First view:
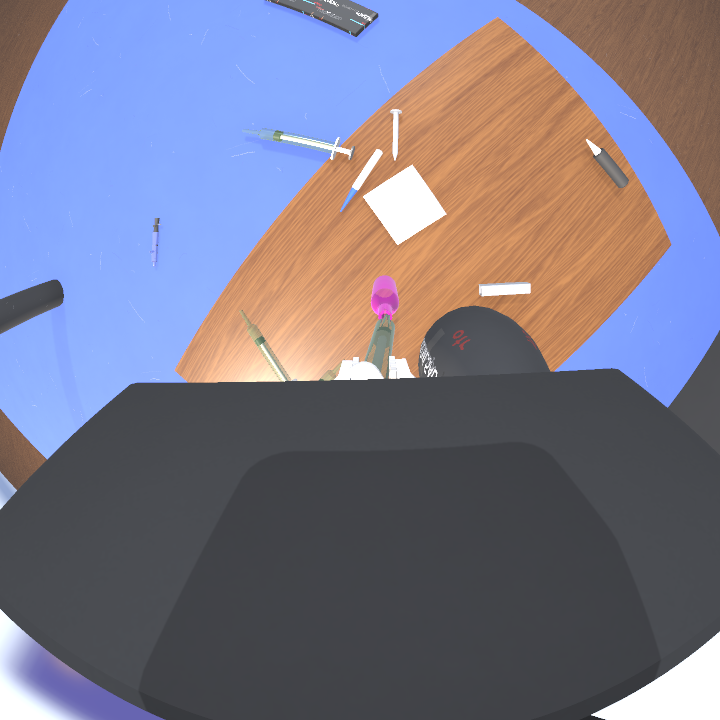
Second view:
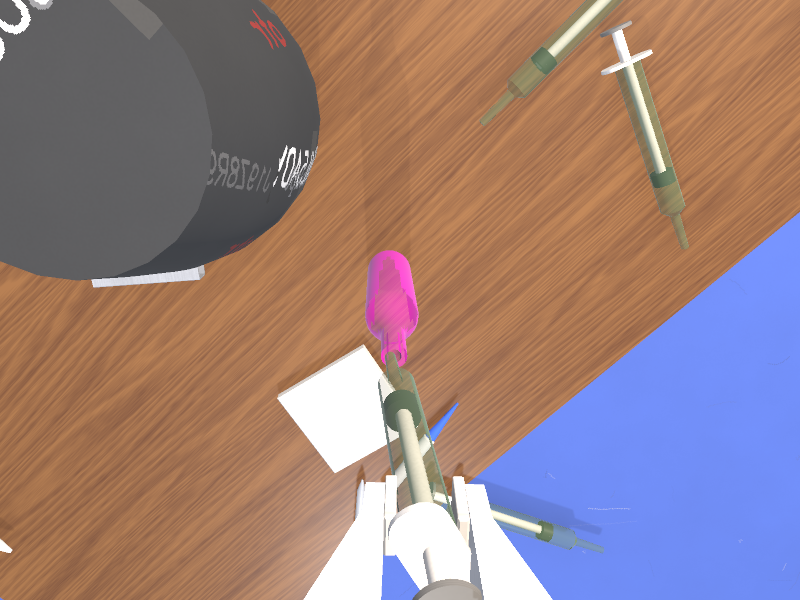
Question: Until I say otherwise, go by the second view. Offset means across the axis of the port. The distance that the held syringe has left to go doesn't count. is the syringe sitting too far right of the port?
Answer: no
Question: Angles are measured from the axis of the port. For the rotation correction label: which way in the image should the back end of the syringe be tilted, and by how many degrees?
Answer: Left, 4°
